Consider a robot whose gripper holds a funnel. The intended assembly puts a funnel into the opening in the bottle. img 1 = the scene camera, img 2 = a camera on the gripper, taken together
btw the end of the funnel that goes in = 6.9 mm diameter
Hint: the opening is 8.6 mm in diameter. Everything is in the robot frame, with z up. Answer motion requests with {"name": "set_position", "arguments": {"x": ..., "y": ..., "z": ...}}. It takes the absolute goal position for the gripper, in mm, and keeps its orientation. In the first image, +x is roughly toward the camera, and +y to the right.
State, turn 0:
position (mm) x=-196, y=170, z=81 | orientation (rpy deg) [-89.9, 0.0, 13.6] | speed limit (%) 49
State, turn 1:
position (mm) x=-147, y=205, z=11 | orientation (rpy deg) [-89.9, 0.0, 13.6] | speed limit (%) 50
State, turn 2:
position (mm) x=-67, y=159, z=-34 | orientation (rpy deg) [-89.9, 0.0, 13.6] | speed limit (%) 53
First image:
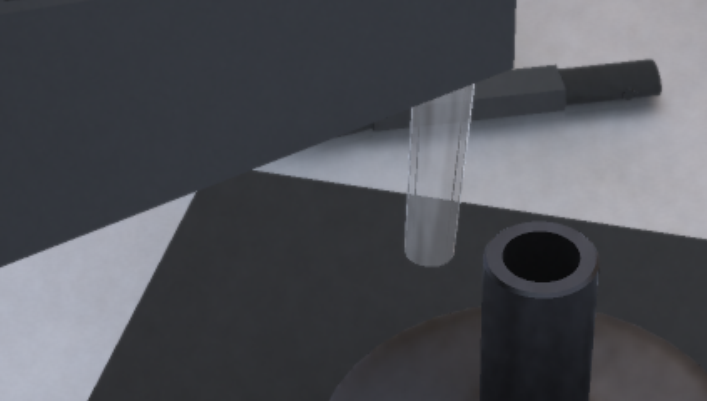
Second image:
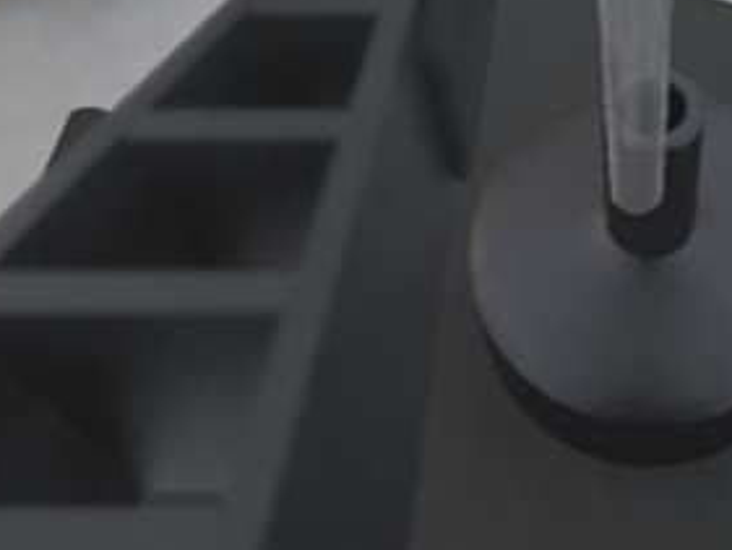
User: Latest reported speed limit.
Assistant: 53%
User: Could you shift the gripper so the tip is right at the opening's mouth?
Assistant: {"name": "set_position", "arguments": {"x": -68, "y": 171, "z": -34}}
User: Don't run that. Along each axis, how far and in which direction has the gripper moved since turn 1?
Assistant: x=80, y=-46, z=-45
